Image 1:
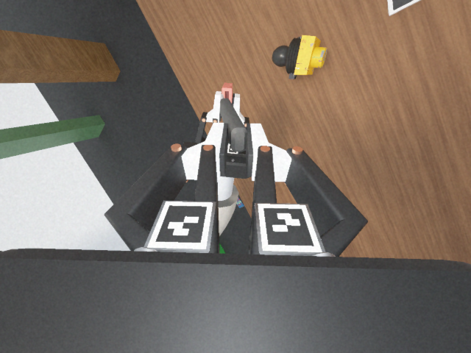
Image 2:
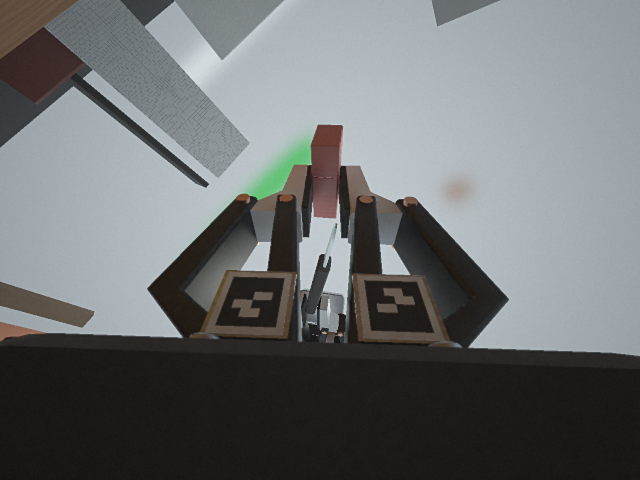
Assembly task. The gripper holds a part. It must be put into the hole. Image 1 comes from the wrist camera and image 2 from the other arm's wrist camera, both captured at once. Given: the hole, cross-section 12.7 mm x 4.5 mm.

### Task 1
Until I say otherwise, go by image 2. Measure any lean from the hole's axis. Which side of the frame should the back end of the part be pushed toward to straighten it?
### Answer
Right
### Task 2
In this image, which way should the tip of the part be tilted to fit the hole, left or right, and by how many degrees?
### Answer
Left, 10 degrees
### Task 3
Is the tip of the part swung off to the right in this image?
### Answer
Yes.
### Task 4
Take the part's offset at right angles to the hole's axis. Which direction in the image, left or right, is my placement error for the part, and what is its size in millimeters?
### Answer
Right, 5.5 mm
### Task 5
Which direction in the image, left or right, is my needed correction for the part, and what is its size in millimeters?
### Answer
Left, 5.5 mm
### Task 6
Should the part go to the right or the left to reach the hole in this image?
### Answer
The left
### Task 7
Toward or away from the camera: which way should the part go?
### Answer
Toward the camera
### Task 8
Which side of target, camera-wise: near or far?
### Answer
Far.
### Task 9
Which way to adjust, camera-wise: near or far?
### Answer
Near.
